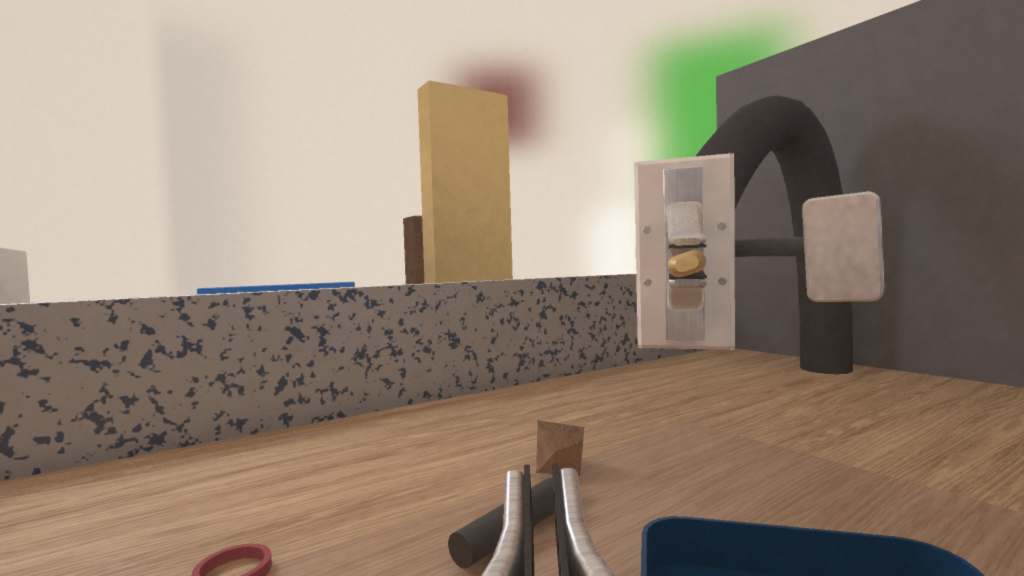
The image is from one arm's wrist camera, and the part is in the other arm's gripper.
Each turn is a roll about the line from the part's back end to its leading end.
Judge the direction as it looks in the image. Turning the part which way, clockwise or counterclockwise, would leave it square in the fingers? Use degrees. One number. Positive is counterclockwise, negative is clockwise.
-17
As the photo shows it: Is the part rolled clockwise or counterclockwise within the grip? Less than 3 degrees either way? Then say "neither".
Counterclockwise
